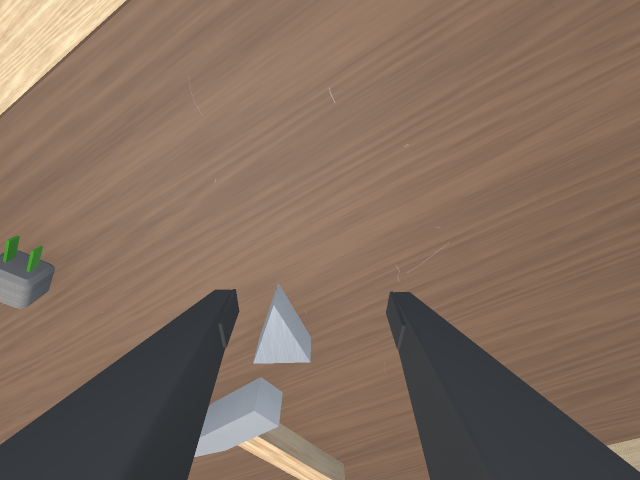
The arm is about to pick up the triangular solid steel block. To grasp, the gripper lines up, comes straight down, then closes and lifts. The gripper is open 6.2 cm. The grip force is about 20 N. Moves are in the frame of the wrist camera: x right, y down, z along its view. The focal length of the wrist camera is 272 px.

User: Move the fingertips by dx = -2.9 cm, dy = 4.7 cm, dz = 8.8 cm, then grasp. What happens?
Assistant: It's held firmly, and lifts cleanly.
